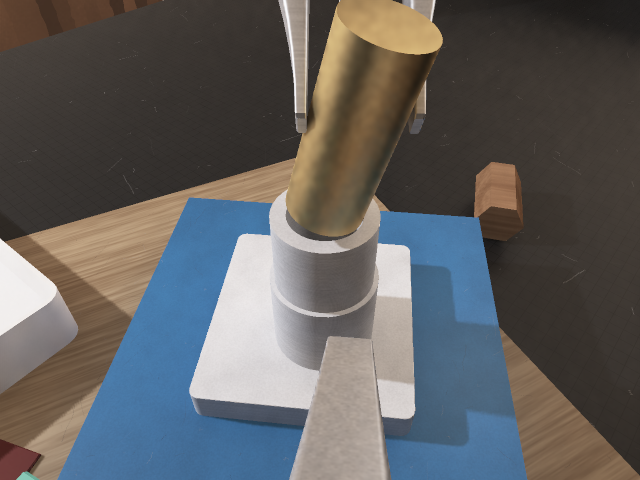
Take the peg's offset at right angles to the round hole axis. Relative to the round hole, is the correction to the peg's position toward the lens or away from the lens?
Away from the lens
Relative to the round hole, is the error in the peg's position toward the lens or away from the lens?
Toward the lens
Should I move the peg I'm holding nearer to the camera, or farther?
I should move it farther.
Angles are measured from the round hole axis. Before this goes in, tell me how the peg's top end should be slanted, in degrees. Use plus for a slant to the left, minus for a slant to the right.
+14°
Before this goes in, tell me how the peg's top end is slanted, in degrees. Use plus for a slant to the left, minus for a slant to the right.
-14°
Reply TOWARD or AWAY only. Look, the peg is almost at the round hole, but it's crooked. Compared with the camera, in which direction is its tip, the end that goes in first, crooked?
AWAY
